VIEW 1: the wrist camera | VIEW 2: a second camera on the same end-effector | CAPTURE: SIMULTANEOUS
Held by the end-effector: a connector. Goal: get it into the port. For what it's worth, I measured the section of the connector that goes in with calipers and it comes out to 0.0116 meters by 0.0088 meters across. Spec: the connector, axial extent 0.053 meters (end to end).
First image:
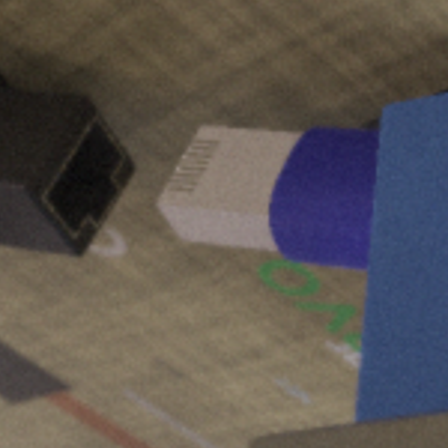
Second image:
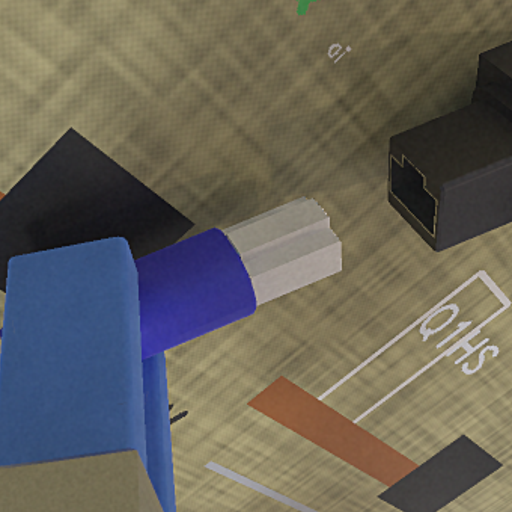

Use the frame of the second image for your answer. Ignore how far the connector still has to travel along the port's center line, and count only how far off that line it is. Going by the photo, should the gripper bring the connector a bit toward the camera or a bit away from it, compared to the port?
A bit toward the camera, 0.8 mm.

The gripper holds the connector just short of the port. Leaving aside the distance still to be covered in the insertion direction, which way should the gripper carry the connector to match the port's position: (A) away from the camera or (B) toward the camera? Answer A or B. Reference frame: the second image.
B
